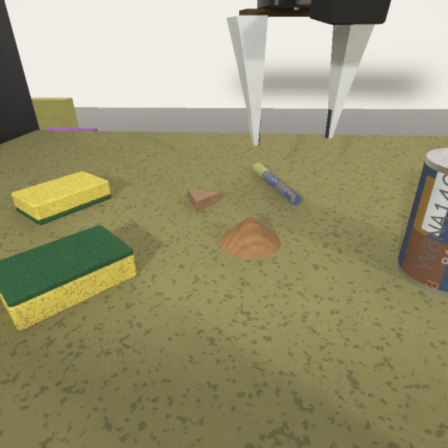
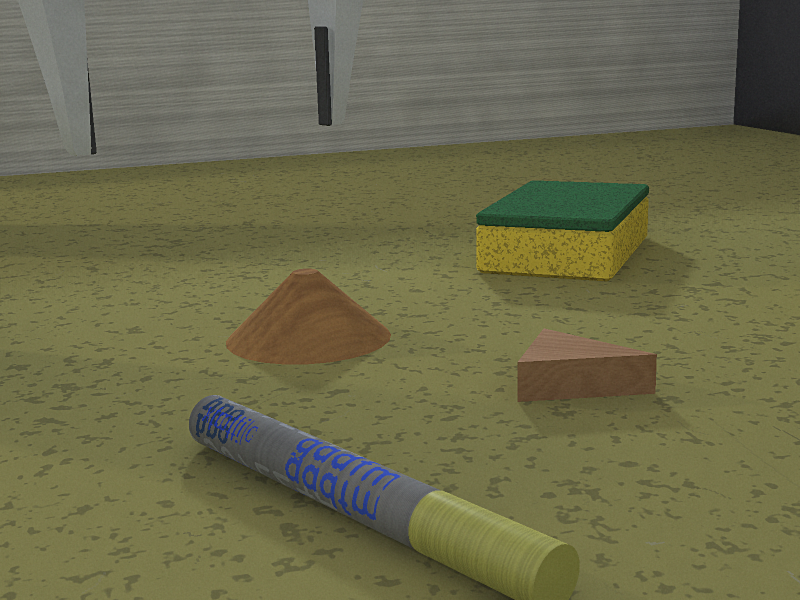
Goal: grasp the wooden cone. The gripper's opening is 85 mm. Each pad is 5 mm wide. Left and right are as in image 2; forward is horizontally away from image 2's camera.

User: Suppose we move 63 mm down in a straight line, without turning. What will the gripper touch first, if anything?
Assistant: Nothing
